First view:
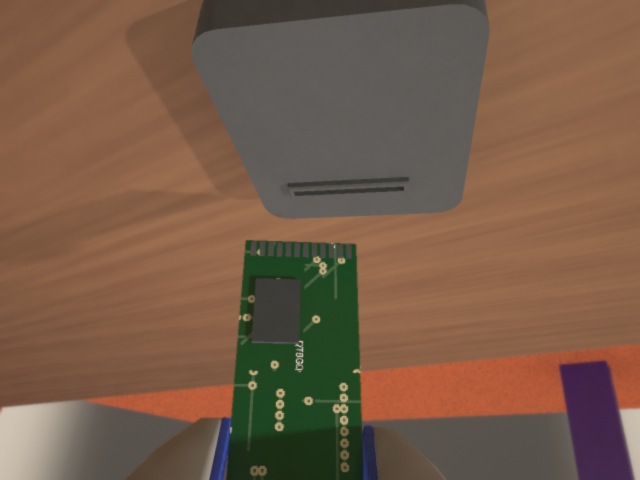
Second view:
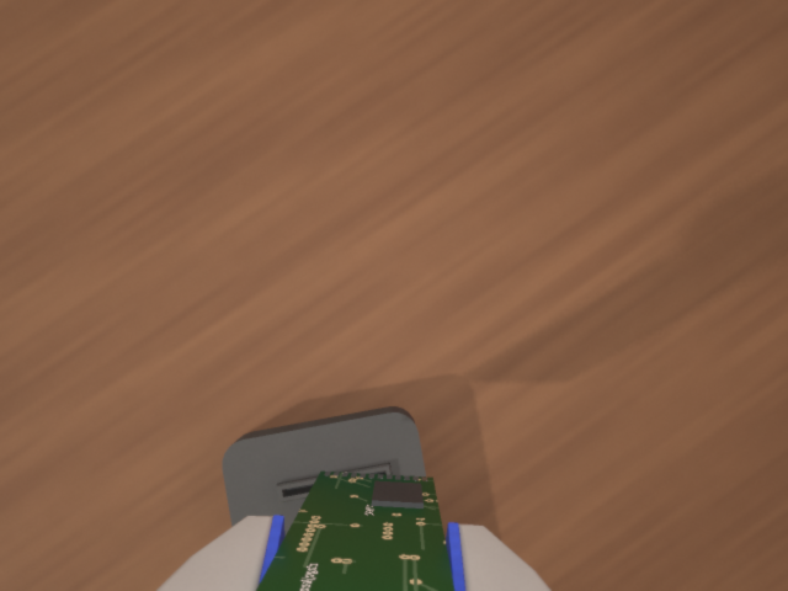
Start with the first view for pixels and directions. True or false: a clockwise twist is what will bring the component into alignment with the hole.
False
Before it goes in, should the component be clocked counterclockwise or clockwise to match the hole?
counterclockwise
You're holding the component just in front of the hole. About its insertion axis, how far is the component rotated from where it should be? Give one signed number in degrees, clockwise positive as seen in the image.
+13°
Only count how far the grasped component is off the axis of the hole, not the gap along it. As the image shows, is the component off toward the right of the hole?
No
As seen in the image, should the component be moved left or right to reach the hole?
Right
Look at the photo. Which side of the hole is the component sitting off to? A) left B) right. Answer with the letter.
A
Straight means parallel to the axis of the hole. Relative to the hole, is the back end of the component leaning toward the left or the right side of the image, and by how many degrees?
Toward the right side, 2 degrees
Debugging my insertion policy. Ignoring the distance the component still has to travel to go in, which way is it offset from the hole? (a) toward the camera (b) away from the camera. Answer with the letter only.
b
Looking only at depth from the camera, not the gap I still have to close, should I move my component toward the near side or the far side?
Toward the near side.
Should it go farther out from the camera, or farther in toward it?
Farther in toward the camera, 4.7 mm.
